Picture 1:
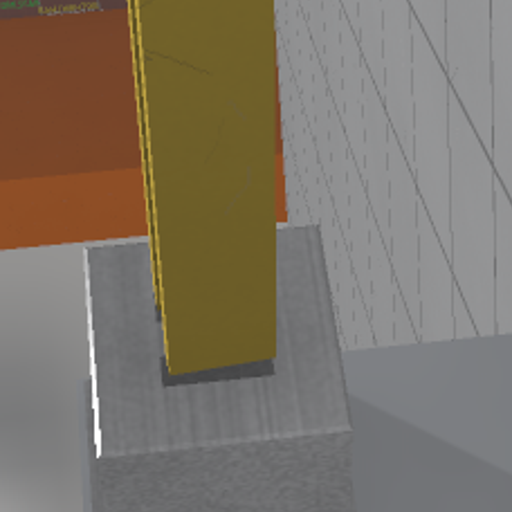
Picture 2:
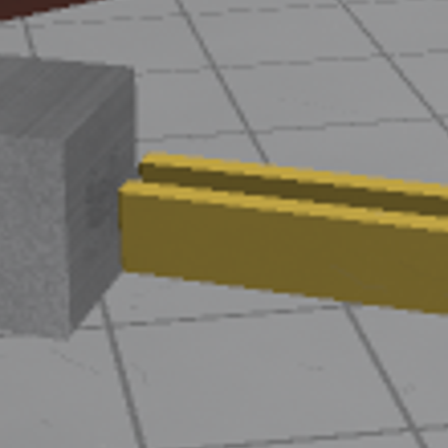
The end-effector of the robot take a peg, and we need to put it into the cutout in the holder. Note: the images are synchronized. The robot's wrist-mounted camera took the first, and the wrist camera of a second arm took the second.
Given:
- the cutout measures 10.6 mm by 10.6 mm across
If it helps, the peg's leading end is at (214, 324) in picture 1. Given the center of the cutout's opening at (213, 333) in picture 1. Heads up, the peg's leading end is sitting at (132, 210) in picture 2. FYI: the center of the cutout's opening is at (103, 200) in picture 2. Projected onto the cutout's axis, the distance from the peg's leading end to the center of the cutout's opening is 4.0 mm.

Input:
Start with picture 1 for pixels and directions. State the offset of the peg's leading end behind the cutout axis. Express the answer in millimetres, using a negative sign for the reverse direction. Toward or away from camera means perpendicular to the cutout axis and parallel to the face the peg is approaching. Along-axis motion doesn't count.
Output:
-1.6
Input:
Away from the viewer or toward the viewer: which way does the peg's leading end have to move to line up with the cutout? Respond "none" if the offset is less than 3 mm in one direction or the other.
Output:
none
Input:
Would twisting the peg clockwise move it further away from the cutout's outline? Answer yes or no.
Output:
No
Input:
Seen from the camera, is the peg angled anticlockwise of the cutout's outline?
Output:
Yes
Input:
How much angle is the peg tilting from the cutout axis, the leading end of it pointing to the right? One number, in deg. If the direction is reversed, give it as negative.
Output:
0.0
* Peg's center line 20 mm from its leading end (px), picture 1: (207, 195)
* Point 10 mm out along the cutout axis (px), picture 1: (210, 273)
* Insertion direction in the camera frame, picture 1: [0.00, 0.66, 0.75]
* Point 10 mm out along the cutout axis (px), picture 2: (188, 210)
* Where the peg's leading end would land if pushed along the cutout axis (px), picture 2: (98, 206)
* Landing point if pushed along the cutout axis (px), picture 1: (215, 348)
